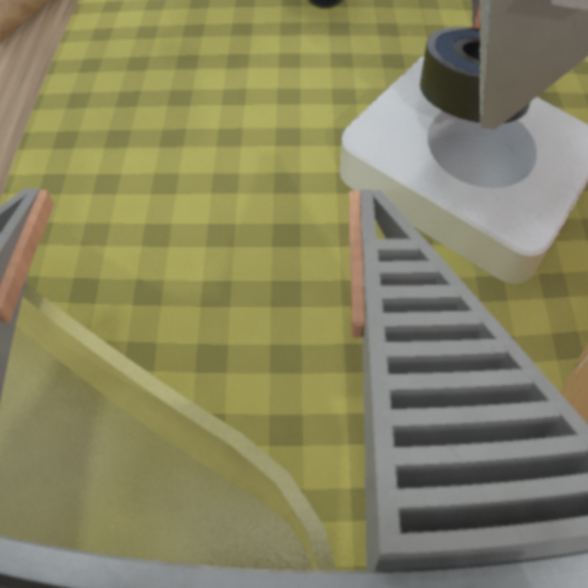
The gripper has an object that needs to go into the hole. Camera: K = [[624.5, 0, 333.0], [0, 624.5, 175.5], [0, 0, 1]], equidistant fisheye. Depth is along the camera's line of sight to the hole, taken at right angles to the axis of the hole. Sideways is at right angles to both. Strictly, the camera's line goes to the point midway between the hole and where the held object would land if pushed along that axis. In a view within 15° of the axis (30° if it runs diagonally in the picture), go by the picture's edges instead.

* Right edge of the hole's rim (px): (536, 160)

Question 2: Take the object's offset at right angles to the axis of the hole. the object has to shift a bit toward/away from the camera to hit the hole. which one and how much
toward, 6.5 mm

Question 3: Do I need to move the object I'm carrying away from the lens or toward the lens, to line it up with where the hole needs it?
I need to move it toward the lens.
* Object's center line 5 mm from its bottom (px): (478, 77)
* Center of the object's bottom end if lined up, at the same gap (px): (492, 113)

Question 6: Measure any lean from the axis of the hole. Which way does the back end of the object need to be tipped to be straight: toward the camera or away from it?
The back end needs to be tipped toward the camera.

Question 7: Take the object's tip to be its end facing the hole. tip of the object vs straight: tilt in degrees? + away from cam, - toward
-12.7°
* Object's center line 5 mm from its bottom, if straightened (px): (478, 79)
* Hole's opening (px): (482, 143)
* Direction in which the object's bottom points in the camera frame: [-0.07, 0.78, 0.62]
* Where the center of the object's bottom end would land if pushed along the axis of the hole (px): (466, 122)
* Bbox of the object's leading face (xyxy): [419, 65, 529, 123]
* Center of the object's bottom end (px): (474, 92)
